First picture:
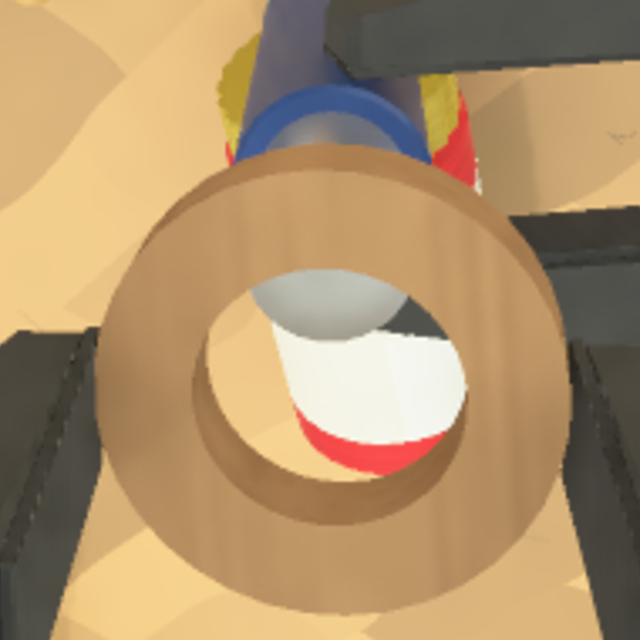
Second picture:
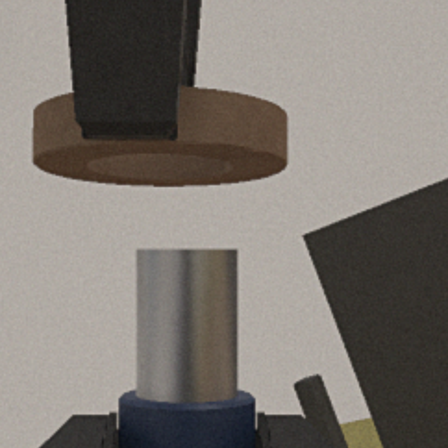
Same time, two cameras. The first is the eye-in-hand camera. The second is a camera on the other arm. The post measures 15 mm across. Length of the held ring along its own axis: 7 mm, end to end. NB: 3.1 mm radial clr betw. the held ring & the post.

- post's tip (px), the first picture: x=329, y=262
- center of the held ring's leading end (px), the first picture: x=337, y=361
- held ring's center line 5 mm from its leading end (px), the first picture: x=331, y=387
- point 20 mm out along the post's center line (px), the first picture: x=326, y=357
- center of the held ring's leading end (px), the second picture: x=160, y=167
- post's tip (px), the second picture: x=186, y=249
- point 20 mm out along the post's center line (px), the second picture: x=186, y=112
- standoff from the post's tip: 11.9 mm
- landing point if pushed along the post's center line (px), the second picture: x=160, y=249
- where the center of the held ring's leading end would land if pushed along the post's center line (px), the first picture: x=338, y=304
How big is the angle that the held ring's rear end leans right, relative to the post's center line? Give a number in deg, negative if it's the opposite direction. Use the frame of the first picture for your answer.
-5
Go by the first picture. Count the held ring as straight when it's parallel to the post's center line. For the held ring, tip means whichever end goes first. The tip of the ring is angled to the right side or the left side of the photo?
It is angled to the right side.
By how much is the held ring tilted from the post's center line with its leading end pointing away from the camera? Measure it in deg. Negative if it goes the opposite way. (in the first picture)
0
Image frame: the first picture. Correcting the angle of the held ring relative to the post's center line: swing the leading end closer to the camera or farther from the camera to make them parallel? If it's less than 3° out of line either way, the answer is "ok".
ok
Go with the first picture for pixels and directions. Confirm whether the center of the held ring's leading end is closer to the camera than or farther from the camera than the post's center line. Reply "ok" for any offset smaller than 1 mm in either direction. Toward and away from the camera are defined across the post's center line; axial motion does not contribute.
farther
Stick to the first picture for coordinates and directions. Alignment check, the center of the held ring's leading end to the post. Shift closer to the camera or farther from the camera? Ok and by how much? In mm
closer, 3.9 mm
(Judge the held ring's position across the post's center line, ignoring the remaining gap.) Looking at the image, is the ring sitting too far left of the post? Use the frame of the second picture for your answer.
Yes
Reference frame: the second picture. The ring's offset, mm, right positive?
-3.9 mm
